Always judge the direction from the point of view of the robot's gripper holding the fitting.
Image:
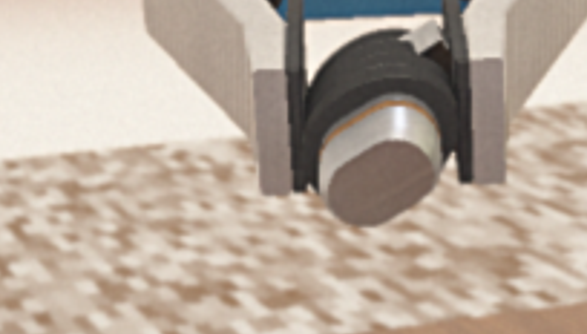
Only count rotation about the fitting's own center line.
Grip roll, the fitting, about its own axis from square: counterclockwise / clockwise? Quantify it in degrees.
31° clockwise

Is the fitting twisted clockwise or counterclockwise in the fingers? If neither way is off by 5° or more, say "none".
clockwise
